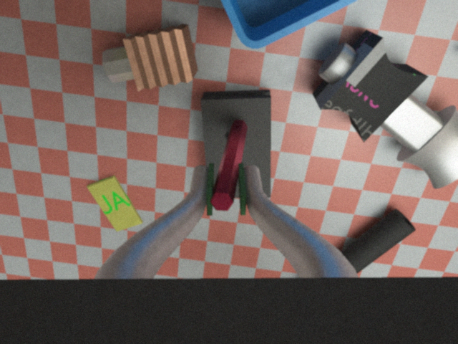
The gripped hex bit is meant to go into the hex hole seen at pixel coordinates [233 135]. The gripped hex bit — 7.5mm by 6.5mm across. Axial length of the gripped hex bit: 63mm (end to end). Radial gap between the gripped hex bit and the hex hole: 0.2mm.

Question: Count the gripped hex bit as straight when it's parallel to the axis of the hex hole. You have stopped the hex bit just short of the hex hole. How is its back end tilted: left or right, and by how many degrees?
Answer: Left, 3°
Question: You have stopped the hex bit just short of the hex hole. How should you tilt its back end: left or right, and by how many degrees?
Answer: Right, 3°
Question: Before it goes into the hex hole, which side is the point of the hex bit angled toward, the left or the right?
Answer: It's angled toward the right.
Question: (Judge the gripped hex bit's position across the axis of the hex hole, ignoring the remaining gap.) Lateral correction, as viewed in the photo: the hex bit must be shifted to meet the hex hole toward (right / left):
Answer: Left
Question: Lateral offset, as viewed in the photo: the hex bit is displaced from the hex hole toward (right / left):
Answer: Right
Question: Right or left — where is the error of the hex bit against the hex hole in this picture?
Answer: Right
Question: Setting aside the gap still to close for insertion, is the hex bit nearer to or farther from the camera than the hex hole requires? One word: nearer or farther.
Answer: nearer
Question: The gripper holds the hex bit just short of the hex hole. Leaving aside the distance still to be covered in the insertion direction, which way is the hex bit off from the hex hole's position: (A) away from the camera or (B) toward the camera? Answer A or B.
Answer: B
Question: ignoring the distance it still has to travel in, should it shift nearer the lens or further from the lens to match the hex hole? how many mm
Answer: further from the lens, 6 mm
